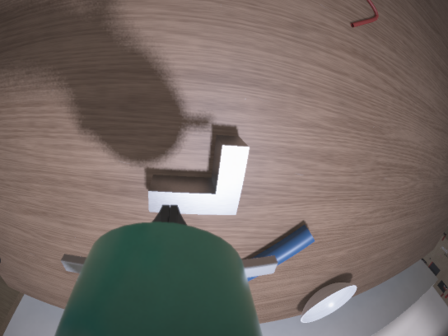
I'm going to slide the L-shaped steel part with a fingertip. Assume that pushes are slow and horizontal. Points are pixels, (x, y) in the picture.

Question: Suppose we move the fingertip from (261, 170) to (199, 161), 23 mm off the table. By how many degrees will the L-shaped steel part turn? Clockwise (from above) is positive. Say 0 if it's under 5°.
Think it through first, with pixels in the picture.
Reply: In the picture, it goes mostly left.
The center of mass is at (205, 184).
The push's line passes above the center of mass.
Pushing left, above the center of mass, turns it counterclockwise.
Answer: -39
